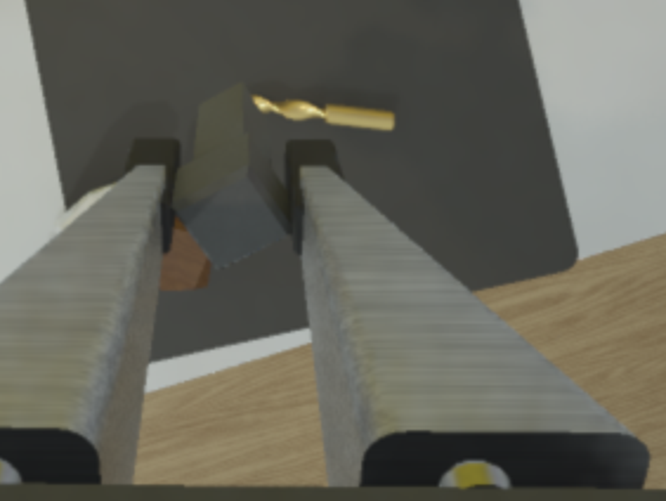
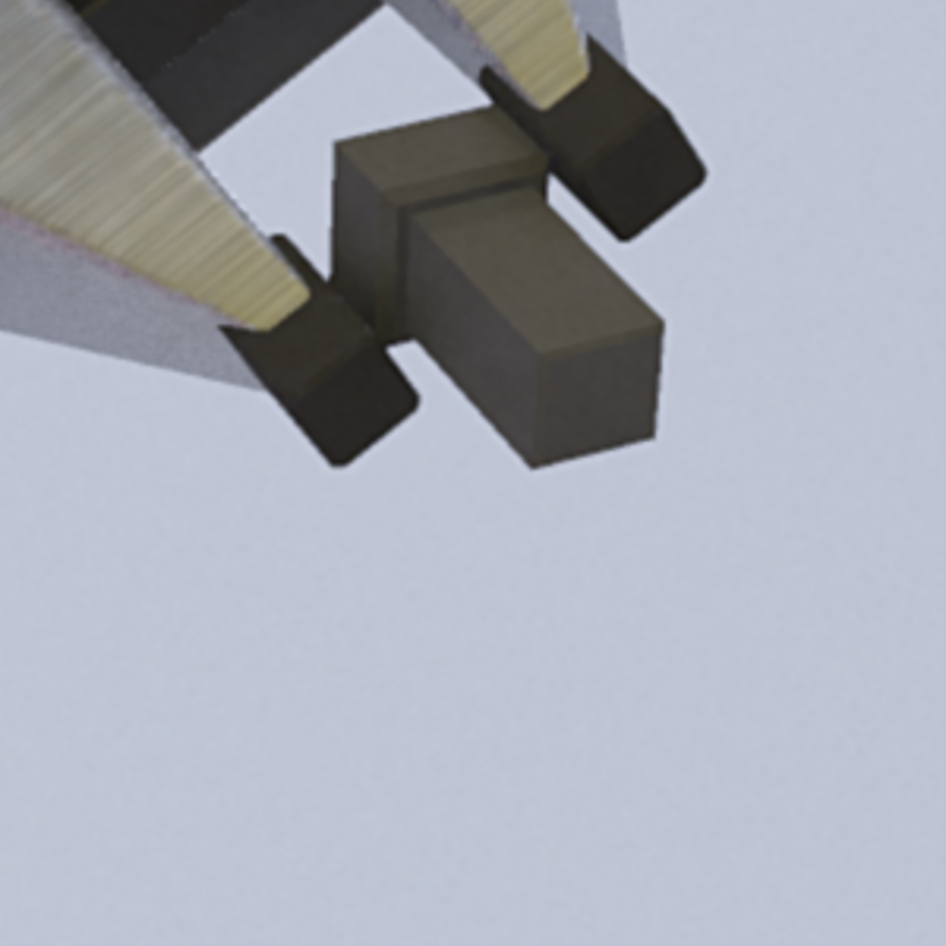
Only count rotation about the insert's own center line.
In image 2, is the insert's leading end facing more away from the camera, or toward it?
toward

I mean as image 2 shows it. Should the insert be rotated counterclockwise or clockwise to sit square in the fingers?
counterclockwise

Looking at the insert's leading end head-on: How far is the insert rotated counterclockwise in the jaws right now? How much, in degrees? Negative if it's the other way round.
-31
